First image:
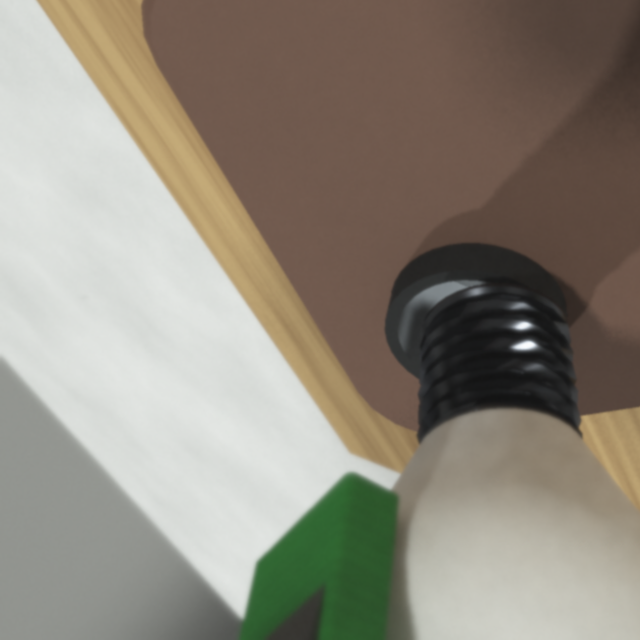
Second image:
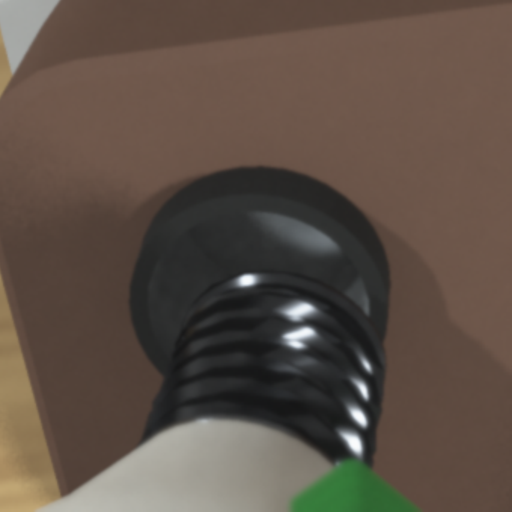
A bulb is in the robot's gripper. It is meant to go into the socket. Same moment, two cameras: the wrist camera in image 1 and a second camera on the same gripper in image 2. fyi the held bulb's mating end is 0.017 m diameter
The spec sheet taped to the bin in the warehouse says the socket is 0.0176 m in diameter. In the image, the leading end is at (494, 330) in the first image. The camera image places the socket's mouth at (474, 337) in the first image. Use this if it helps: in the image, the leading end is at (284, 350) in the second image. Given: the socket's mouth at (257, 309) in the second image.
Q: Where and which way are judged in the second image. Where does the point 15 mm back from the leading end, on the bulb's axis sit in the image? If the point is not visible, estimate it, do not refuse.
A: (246, 492)
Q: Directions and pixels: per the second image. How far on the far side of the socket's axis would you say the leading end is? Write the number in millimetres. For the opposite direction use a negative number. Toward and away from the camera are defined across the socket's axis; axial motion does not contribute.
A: +2.4
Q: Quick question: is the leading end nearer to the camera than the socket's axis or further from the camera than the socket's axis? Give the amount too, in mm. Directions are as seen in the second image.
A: further, 2.4 mm
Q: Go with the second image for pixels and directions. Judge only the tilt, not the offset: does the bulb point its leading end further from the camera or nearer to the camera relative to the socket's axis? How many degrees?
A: nearer, 7°
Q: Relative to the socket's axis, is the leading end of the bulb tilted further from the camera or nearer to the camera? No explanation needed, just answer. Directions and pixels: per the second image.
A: nearer
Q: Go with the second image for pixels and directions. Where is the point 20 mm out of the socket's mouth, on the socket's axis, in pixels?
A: (226, 475)
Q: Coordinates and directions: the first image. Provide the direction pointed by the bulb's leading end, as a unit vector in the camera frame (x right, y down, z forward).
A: [-0.05, -0.71, 0.70]
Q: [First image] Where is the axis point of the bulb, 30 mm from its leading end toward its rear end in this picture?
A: (506, 579)
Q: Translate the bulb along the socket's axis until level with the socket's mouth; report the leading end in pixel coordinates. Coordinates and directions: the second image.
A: (285, 341)
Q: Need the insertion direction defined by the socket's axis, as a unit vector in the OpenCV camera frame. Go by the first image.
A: [0.07, -0.66, 0.75]
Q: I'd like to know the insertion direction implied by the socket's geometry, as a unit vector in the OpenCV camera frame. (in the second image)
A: [0.10, -0.34, 0.93]
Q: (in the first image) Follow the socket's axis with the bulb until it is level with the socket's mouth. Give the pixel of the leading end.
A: (495, 322)
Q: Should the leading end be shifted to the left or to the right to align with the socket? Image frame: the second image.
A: left
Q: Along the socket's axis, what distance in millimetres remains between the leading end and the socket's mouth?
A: 1.2 mm
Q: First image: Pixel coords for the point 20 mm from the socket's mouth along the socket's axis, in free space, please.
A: (453, 481)
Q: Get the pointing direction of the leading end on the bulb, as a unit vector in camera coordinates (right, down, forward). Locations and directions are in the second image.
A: [0.18, -0.44, 0.88]
